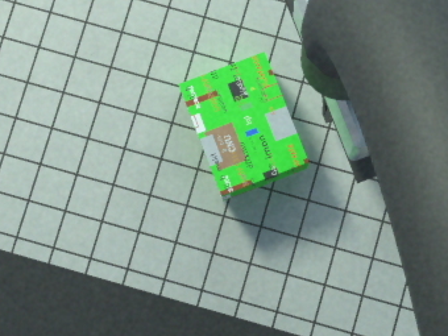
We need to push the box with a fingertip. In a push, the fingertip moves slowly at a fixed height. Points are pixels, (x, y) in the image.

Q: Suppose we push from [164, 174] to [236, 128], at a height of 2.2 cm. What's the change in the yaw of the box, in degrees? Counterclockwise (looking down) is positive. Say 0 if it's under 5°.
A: 0
